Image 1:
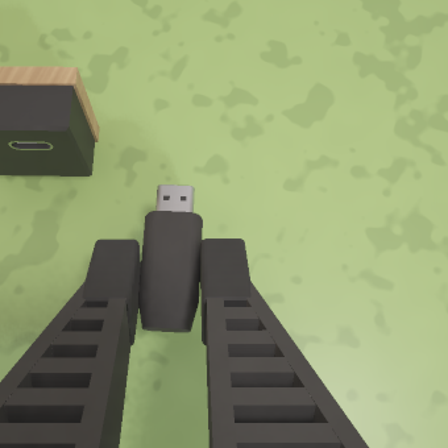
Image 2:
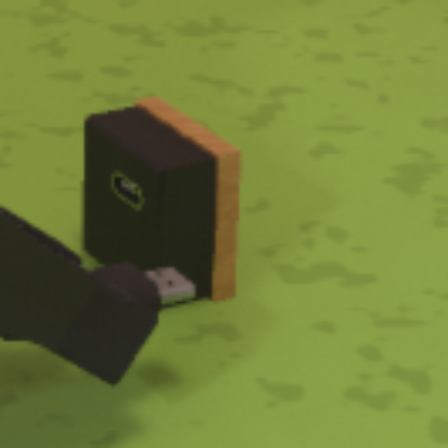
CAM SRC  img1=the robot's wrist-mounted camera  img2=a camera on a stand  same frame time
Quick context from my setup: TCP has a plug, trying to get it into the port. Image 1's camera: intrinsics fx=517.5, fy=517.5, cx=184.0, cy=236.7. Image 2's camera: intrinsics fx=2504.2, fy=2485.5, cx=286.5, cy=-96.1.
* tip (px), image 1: (176,186)
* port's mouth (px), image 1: (31,145)
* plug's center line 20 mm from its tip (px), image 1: (170,274)
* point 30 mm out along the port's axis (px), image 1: (14,274)
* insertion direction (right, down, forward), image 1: [0.03, -0.96, 0.30]
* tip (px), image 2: (182,282)
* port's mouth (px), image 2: (127,190)
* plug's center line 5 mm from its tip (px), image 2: (154,287)
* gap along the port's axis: 0.009 m
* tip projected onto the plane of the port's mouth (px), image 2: (234,269)
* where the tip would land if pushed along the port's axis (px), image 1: (177,148)

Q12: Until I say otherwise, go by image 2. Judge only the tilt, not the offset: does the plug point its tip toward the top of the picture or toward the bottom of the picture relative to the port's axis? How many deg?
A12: 3° down

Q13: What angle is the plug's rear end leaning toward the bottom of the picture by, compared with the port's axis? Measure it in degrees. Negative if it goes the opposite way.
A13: -3

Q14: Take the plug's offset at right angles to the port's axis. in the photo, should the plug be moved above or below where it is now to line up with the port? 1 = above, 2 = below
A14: 1

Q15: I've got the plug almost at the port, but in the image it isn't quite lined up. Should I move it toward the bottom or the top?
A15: top

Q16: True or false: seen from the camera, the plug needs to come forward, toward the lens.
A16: False

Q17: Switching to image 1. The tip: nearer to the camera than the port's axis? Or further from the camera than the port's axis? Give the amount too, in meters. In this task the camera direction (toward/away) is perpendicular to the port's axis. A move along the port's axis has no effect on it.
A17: 0.007 m nearer

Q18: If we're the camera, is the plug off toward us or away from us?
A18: toward us
